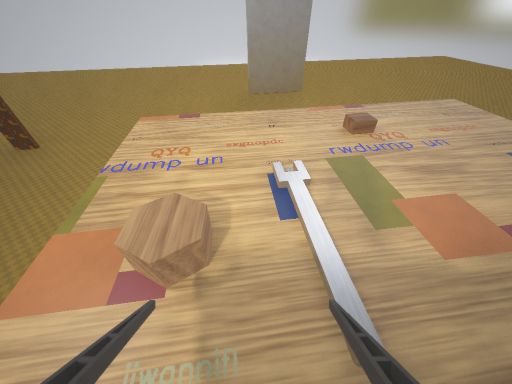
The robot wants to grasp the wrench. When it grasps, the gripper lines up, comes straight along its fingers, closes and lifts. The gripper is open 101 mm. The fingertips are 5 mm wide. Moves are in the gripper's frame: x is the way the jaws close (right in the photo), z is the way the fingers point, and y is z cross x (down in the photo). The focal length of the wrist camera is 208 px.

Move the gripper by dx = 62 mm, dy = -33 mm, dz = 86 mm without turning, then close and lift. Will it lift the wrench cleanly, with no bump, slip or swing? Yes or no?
Yes
